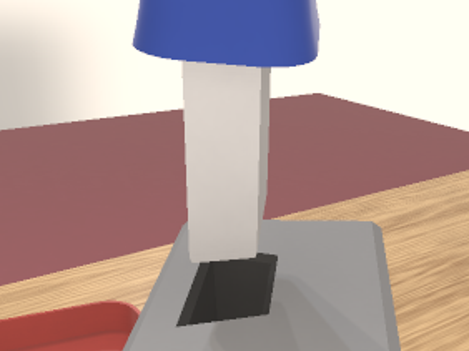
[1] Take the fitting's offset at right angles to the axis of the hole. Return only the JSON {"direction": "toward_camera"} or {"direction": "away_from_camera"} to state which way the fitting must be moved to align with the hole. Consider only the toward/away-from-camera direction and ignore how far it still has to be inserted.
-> {"direction": "toward_camera"}
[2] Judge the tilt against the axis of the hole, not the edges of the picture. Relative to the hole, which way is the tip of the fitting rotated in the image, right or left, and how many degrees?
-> Left, 3 degrees
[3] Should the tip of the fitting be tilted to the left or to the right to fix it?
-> The tip should be tilted to the right.
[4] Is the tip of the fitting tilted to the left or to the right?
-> The tip is tilted to the left.
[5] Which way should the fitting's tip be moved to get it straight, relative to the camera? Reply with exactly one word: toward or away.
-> toward
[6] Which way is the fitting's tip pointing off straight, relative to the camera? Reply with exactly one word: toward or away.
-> away
